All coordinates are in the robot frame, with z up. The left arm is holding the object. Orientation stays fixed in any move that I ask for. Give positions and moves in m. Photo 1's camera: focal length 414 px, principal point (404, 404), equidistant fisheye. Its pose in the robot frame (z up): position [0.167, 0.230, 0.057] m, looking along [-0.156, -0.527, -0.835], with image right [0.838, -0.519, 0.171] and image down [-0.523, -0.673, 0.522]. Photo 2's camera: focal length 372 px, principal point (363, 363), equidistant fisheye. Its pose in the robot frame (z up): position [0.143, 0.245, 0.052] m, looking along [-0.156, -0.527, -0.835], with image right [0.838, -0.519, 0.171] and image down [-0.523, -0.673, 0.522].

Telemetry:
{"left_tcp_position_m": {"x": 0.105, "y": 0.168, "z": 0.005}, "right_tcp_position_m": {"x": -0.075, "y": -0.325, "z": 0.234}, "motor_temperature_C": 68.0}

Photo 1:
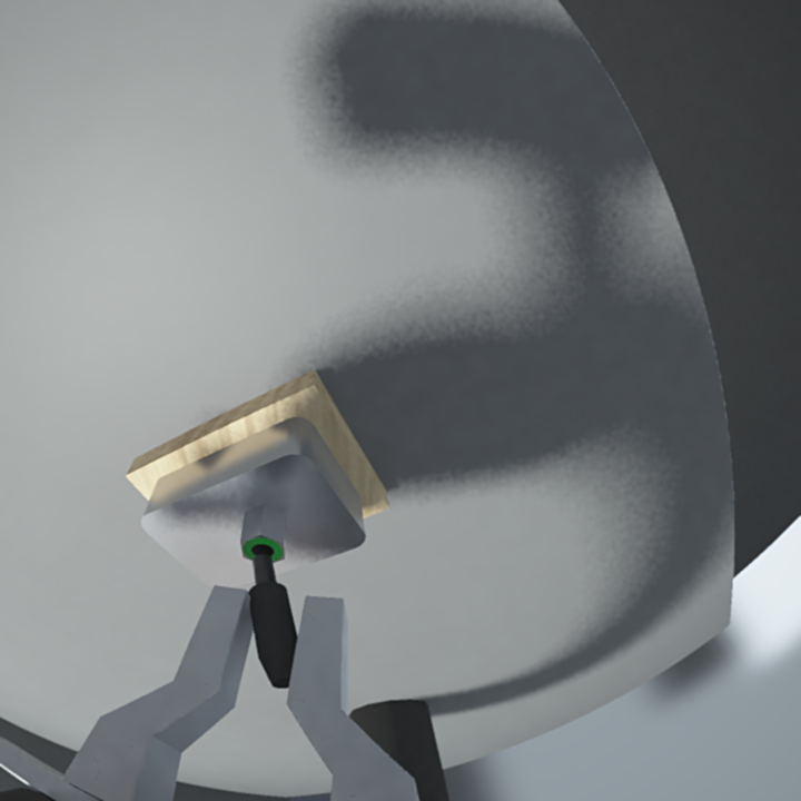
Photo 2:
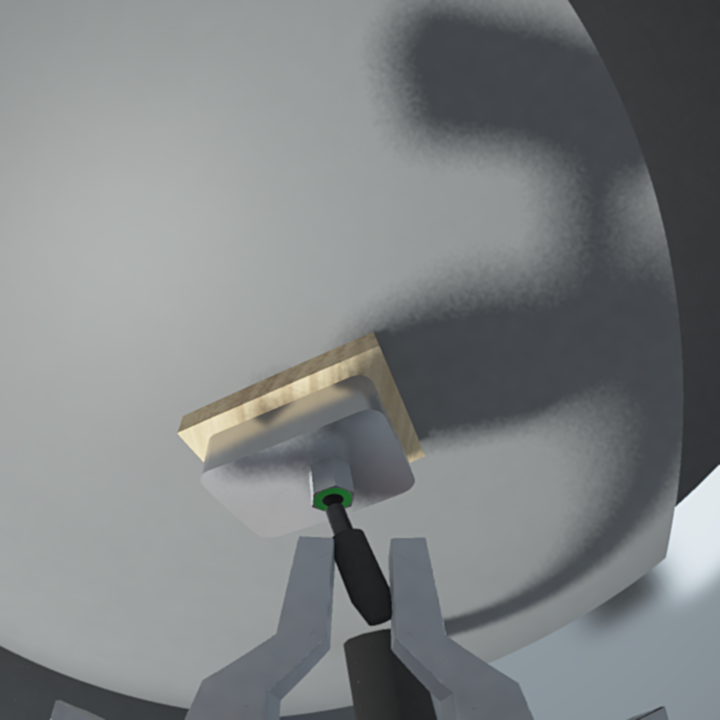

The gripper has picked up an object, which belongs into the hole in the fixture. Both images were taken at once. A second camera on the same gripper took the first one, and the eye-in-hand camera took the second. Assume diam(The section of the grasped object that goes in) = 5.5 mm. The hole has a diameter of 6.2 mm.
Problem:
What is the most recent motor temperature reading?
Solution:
68.0 C
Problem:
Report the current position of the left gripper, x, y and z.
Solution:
{"x": 0.105, "y": 0.168, "z": 0.005}
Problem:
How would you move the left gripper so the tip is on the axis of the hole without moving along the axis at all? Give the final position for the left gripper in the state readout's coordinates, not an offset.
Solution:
{"x": 0.105, "y": 0.168, "z": 0.005}
